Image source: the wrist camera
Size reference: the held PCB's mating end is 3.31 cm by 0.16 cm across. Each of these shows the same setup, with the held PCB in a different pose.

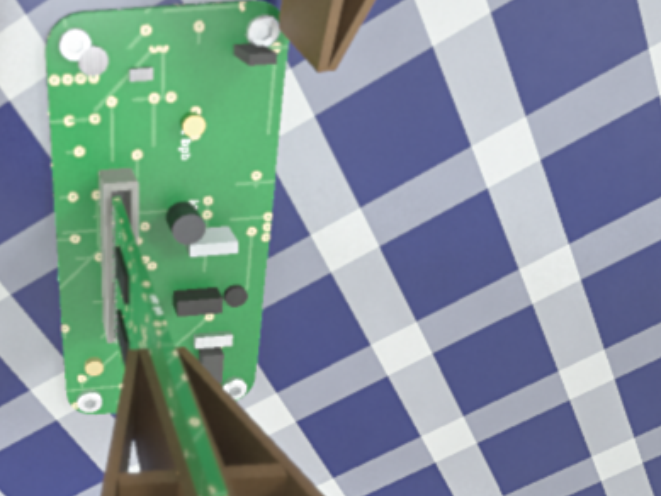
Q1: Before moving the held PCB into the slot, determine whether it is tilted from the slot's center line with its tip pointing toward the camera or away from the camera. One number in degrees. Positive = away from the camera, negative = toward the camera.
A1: 0

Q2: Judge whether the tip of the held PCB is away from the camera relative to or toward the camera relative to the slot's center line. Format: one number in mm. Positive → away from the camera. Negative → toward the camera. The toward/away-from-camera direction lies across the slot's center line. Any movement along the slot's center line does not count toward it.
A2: -0.4
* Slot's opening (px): (122, 268)

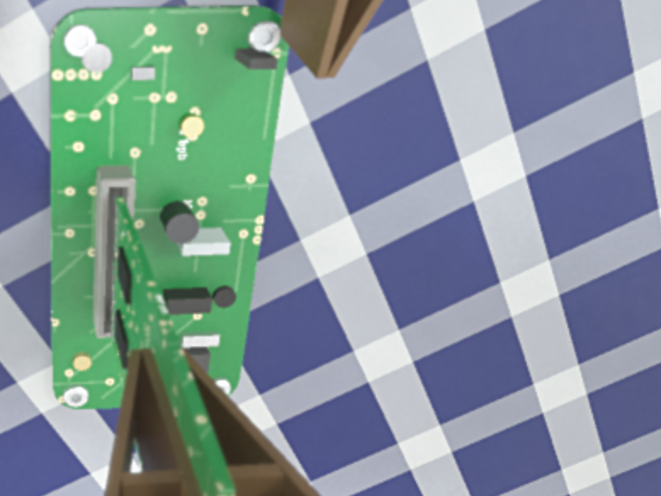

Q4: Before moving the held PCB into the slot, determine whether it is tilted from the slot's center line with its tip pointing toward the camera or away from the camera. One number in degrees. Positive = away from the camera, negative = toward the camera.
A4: 0

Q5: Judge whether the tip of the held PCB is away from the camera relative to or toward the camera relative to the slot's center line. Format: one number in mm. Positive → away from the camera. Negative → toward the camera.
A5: 0.0
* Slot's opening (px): (115, 263)
